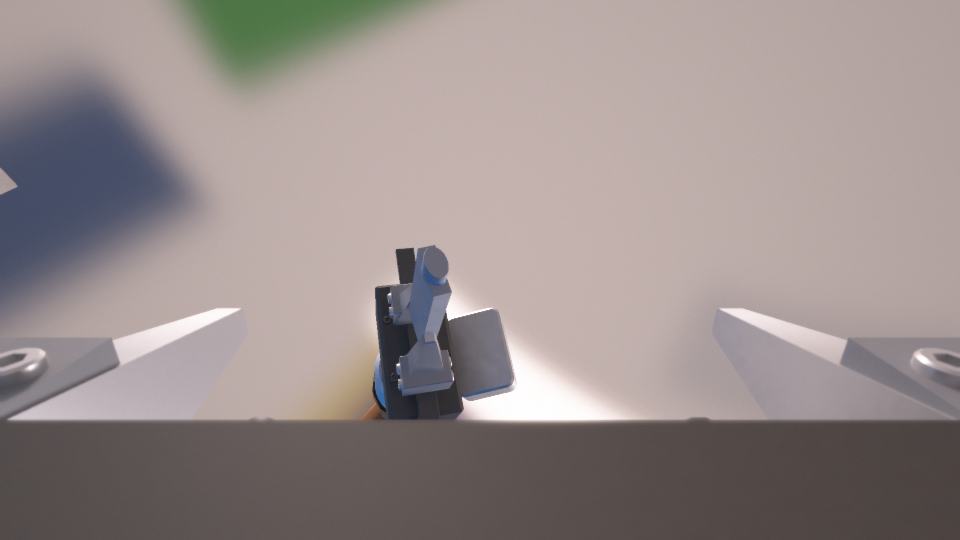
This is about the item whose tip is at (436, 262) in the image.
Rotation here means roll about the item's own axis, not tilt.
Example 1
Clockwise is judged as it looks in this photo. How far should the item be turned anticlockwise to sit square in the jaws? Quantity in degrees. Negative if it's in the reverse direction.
-8
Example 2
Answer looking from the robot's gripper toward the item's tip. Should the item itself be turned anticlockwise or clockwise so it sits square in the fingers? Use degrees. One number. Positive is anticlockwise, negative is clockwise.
8
